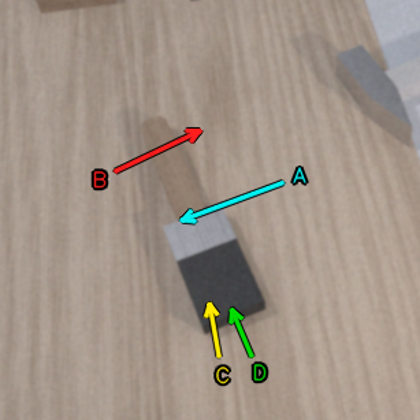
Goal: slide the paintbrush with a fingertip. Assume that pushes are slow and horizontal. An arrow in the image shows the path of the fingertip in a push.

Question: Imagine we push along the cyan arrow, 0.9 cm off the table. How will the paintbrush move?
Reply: It slides, and turns counterclockwise by about 5° (seen from above).
